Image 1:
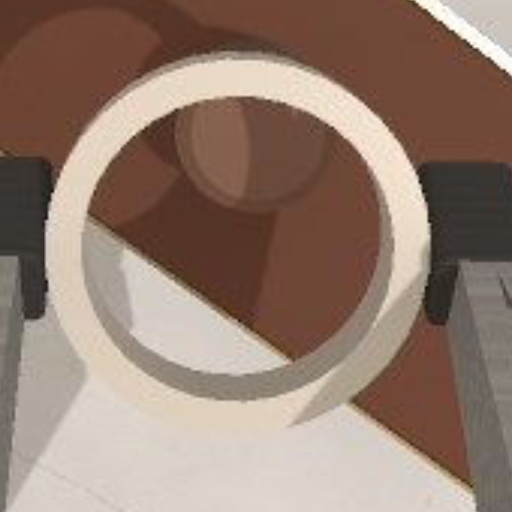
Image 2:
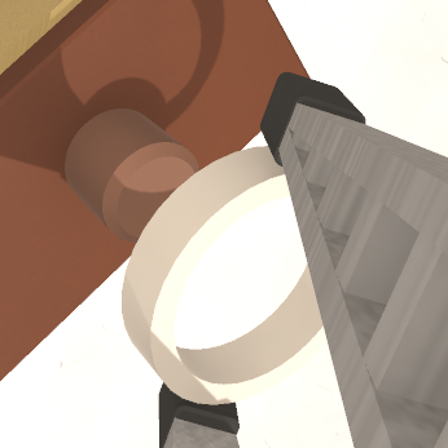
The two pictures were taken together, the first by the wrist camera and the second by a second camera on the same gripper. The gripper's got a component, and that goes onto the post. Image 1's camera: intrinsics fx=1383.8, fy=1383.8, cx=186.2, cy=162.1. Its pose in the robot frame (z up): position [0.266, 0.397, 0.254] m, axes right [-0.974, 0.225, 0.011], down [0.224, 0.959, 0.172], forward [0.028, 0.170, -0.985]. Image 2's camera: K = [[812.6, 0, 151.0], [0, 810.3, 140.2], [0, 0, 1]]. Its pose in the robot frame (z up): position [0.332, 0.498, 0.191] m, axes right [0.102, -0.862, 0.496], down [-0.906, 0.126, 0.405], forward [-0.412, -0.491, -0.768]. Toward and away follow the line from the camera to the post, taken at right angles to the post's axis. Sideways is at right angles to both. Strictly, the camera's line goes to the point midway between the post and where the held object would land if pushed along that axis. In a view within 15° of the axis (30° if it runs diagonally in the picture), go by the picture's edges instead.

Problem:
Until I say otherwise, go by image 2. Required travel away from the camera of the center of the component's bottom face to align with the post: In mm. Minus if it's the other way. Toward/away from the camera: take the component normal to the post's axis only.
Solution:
7.3

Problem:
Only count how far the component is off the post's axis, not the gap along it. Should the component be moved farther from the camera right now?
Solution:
Yes

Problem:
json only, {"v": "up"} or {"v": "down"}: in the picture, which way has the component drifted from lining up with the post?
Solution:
{"v": "up"}

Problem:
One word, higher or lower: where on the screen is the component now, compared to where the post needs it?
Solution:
higher

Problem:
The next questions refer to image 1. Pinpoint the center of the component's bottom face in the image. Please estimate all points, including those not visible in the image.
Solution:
(233, 232)

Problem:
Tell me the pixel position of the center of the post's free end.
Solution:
(257, 134)

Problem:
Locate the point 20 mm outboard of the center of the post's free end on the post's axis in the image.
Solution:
(269, 161)

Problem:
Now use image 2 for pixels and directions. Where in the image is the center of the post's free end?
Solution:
(158, 198)

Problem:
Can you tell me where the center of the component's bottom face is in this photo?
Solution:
(234, 261)

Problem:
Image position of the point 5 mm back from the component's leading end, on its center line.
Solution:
(254, 279)

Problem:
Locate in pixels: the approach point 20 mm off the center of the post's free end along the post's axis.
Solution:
(219, 254)

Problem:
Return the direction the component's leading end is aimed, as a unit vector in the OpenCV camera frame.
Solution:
[-0.50, -0.41, 0.77]

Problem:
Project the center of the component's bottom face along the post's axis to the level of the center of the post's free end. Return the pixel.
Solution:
(138, 175)

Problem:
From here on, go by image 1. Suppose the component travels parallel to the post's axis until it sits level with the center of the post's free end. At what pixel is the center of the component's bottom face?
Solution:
(223, 181)

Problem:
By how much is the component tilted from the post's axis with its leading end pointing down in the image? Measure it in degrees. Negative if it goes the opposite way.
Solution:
0

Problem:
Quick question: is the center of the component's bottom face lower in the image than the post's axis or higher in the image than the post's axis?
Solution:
lower
